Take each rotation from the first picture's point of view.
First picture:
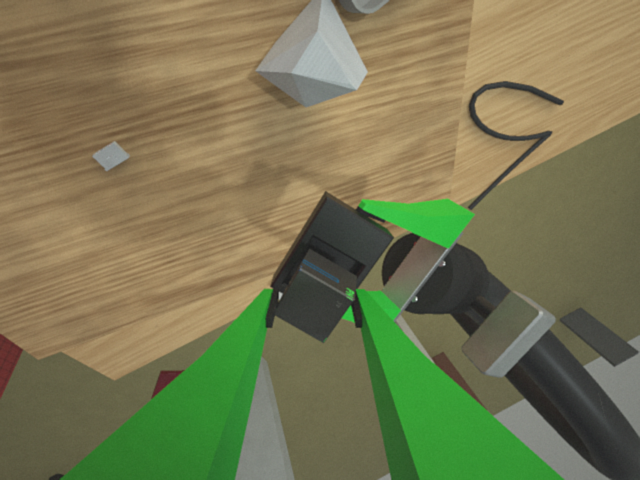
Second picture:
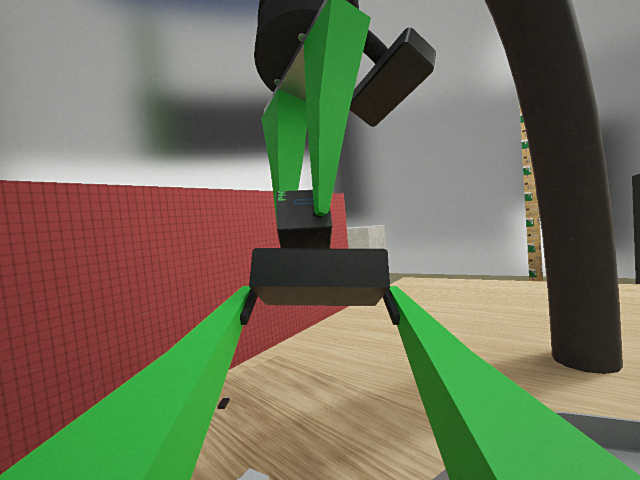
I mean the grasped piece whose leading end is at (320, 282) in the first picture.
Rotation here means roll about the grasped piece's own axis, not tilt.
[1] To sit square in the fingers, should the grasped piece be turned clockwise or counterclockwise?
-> Counterclockwise
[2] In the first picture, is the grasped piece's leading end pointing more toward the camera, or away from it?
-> Away
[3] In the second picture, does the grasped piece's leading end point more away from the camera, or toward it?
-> Toward
